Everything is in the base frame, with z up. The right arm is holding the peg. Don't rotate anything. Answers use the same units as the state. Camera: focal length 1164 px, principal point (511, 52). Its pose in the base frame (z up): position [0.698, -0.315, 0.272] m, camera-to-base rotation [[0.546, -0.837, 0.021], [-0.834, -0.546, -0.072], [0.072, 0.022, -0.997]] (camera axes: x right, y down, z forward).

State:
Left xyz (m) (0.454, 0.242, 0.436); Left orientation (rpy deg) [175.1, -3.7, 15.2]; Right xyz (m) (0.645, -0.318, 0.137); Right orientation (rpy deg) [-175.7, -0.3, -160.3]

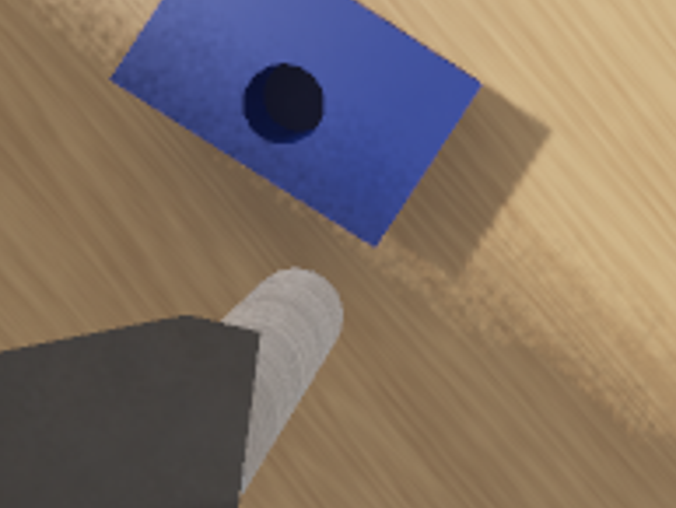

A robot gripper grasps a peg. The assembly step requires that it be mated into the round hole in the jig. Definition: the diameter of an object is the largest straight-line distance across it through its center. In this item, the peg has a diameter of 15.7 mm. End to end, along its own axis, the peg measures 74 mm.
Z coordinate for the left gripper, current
0.436
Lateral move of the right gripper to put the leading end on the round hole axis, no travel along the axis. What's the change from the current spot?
(0.023, 0.024, 0.000)
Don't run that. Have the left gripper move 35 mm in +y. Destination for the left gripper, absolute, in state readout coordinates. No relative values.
(0.454, 0.277, 0.436)
